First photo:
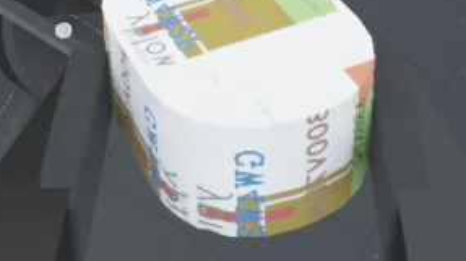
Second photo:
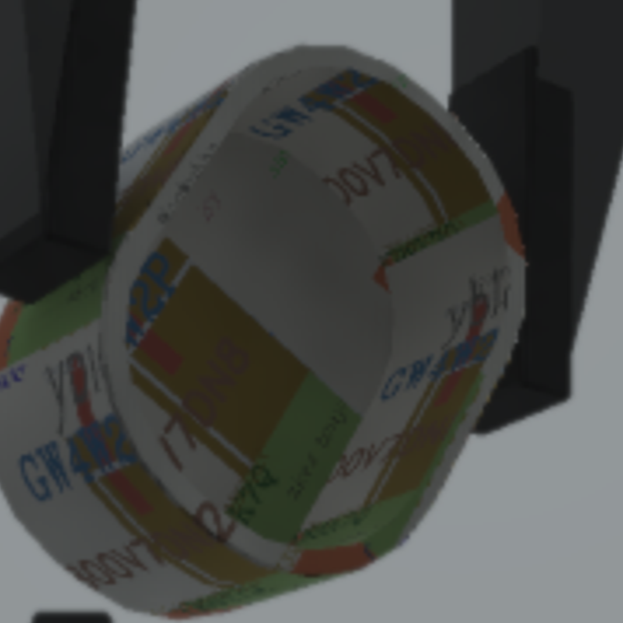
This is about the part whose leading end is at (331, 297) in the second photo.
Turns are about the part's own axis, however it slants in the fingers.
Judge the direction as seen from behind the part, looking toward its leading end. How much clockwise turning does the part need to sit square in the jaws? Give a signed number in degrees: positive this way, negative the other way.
26
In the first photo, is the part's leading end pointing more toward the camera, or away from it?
away
